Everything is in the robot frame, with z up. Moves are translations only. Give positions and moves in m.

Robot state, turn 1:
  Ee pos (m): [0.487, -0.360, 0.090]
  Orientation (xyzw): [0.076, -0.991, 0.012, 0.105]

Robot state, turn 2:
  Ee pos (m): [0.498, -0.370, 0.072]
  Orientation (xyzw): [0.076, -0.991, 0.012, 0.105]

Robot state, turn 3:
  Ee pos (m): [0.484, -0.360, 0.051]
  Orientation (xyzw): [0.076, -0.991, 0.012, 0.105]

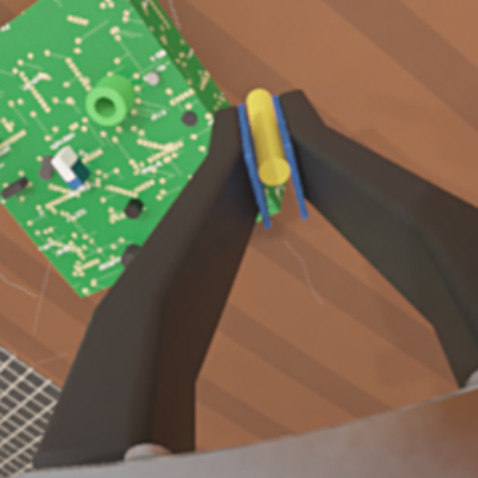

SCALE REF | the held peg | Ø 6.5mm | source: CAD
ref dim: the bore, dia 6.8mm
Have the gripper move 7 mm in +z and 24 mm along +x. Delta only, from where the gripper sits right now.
[0.024, 0.000, 0.007]

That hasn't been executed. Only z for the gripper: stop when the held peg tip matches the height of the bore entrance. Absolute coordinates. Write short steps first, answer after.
Now at [0.484, -0.360, 0.051]
Move by [0.000, 0.000, -0.001]
x: 0.484 + 0.000 = 0.484
y: -0.360 + 0.000 = -0.360
z: 0.051 - 0.001 = 0.050
Answer: [0.484, -0.360, 0.050]

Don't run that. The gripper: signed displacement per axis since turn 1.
[-0.003, 0.000, -0.039]

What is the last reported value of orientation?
[0.076, -0.991, 0.012, 0.105]
